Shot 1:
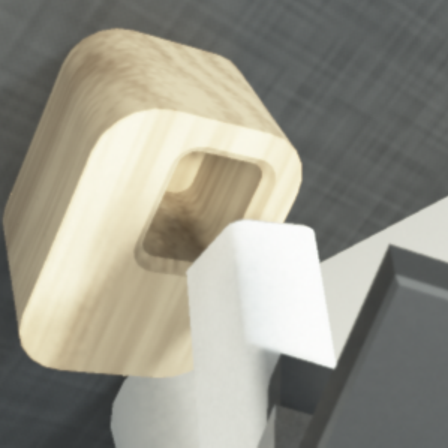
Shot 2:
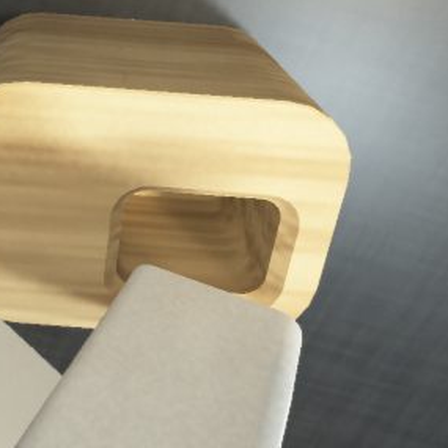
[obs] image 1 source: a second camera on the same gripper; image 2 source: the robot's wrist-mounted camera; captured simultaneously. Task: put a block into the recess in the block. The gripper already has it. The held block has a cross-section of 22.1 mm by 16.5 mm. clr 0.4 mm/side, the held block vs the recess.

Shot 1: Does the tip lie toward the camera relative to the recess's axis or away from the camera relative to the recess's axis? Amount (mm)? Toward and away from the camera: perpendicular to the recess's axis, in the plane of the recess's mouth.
4 mm away

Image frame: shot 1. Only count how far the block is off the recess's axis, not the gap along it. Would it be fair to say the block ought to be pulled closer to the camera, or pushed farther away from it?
pulled

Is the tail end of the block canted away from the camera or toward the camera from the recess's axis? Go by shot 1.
Away

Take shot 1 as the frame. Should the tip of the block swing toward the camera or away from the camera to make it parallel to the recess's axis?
Away

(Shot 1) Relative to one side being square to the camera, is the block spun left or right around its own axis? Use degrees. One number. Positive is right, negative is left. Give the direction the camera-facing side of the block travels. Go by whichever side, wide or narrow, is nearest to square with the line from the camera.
29

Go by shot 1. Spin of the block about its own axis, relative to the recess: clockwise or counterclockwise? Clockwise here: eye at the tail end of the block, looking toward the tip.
Counterclockwise
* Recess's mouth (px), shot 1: [206, 215]
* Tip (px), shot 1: [248, 249]
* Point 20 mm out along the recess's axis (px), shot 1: [239, 283]
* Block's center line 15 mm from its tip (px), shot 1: [258, 331]
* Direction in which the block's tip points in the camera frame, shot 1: [-0.16, -0.78, 0.60]
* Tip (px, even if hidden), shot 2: [209, 332]
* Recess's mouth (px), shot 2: [199, 252]
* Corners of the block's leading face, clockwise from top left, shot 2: [140, 261], [298, 317], [282, 407], [136, 344]
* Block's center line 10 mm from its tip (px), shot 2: [185, 389]
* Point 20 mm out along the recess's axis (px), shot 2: [234, 368]
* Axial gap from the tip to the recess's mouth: 9 mm
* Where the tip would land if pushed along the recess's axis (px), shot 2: [195, 282]
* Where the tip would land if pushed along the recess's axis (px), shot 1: [232, 218]

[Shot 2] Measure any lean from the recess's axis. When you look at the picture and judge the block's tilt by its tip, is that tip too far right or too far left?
The tip is too far right.

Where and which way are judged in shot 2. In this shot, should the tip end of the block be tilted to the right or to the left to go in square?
It should be tilted to the left.
